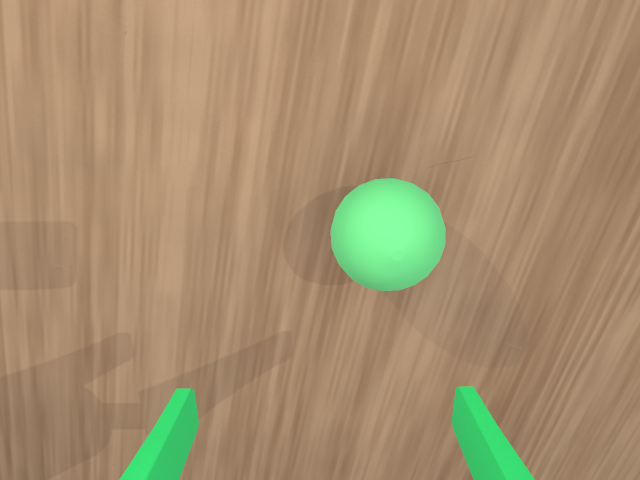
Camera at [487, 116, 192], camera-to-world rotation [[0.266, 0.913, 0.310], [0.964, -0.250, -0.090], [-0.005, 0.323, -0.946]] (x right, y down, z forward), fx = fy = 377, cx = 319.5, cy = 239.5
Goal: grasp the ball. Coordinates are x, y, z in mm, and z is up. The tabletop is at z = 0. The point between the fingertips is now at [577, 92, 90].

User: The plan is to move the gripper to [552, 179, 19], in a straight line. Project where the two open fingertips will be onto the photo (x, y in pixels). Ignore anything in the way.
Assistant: [395, 215] and [577, 213]

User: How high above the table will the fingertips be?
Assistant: 19 mm

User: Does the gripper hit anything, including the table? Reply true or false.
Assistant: true

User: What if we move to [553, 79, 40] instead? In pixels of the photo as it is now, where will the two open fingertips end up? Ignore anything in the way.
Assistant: [184, 287] and [377, 285]

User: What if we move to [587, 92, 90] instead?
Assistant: [208, 430] and [458, 428]

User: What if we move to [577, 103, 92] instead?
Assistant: [225, 403] and [488, 402]

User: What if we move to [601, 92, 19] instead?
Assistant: [255, 343] and [416, 341]

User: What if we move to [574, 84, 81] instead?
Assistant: [180, 385] and [421, 384]
